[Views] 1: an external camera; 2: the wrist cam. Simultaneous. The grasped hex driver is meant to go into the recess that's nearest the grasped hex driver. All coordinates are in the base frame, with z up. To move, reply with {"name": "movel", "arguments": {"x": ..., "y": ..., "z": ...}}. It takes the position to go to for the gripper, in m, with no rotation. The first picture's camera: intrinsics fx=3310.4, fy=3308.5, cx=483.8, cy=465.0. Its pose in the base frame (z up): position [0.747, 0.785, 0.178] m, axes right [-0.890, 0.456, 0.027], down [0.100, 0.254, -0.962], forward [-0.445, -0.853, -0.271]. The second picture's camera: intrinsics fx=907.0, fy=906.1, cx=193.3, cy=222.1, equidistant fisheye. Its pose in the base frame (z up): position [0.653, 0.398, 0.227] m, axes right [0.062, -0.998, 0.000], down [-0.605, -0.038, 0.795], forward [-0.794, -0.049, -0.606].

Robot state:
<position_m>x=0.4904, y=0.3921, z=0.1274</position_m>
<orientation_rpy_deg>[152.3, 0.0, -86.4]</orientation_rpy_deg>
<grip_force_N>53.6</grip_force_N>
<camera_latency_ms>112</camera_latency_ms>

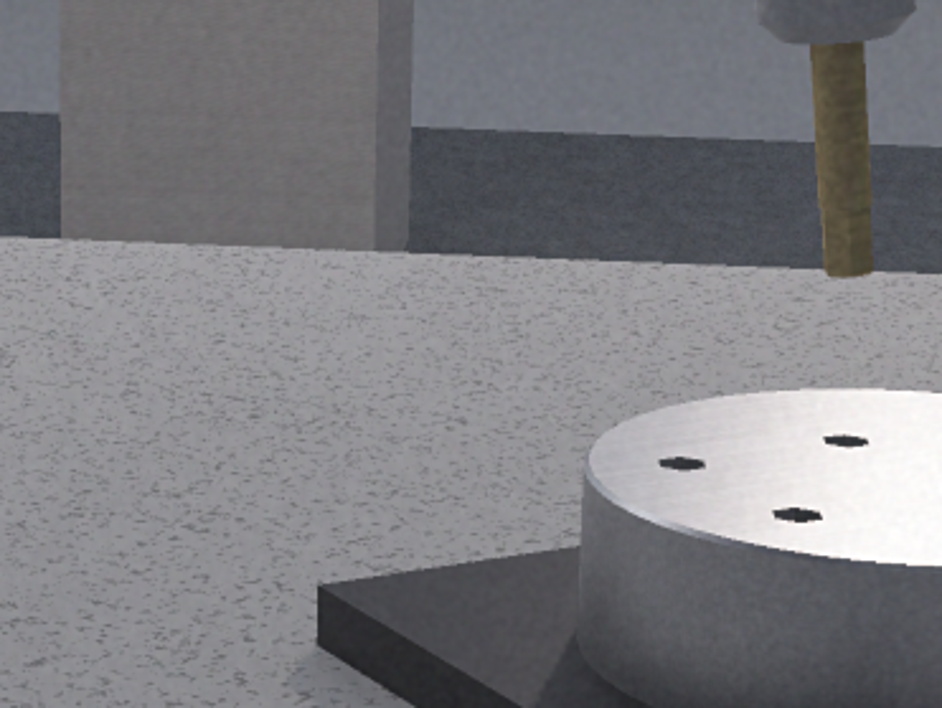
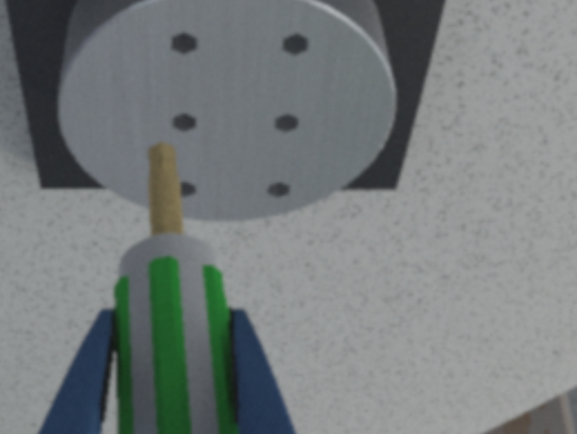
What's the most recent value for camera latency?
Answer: 112 ms

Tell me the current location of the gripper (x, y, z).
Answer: x=0.4904, y=0.3921, z=0.1274
